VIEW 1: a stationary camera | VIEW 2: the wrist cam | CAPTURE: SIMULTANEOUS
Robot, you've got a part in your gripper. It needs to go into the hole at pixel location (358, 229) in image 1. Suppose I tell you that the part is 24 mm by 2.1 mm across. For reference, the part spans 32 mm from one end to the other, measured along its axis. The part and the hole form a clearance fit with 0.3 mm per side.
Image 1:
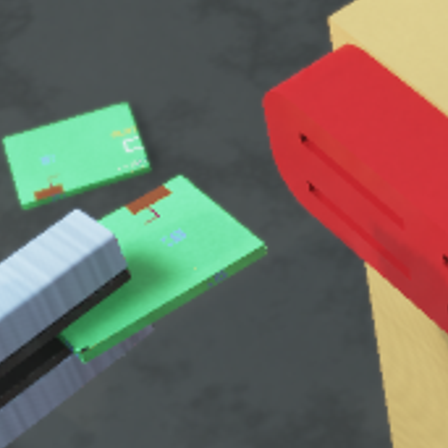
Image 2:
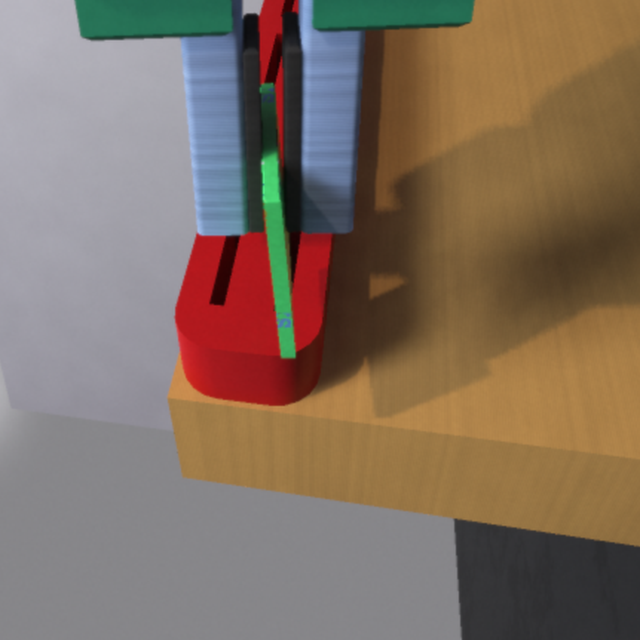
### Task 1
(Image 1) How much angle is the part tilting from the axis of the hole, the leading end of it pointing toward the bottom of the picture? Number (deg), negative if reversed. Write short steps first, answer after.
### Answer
Leading end at x=223, y=213
10 mm back along its center line: x=168, y=244
If it were straight, that would be at x=170, y=247
The difference has a component of 3.4 px toward the top of the picture
At about 6.54 px/mm, that's 3.4 / 6.54 = 0.5 mm
Its back end leans asin(0.5 / 10) = 3° that way, so its leading end points toward the bottom of the picture
So: 3
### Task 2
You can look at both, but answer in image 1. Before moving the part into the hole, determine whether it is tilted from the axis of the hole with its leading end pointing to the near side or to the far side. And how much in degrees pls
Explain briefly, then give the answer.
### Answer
Leading end at x=223, y=213
10 mm back along its center line: x=168, y=244
If it were straight, that would be at x=170, y=247
The difference has a component of 0.4 px to the near side
At about 1.79 px/mm, that's 0.4 / 1.79 = 0.2 mm
Its back end leans asin(0.2 / 10) = 1° that way, so its leading end points to the far side
So: 1 degree to the far side
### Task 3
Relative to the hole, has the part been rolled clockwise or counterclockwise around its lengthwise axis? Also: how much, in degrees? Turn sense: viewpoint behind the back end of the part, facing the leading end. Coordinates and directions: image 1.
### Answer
9 degrees counterclockwise
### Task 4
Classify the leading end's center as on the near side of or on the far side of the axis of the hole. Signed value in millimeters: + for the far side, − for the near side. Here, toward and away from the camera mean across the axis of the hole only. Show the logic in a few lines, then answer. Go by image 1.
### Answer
Image 1: leading end at x=223, y=213, hole at x=358, y=229
Image 2: leading end at x=285, y=294, hole at x=289, y=259
Let g be the gap along the axis, d the offset away from image 1's camera, and s the offset downward in image 1
s ≈ -13.8 mm
In image 1 it looks 15.7 mm out along the axis: 0.94 g + 0.35 d + 0.01 s = 15.7
In image 2 it looks -5.3 mm out along the axis: 0.68 g - 0.52 d + 0.52 s = -5.3
Solving: g = 12.2 mm, d = 12.4 mm
So: 12.4
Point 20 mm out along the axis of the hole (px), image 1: x=253, y=302
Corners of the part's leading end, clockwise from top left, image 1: x=181, y=174, x=265, y=243, x=267, y=253, x=184, y=184
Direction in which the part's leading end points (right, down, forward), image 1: [0.75, -0.45, 0.48]
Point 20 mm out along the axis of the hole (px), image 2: x=288, y=178
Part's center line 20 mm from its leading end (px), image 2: x=276, y=202
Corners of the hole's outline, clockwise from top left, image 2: x=290, y=213, x=304, y=214, x=289, y=312, x=273, y=311
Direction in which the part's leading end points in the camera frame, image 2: [0.13, 0.73, 0.67]
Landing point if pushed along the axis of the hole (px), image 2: x=286, y=342
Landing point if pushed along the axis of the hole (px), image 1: x=286, y=172
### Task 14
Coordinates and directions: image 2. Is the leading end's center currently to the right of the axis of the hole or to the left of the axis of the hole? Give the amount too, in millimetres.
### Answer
0.8 mm left
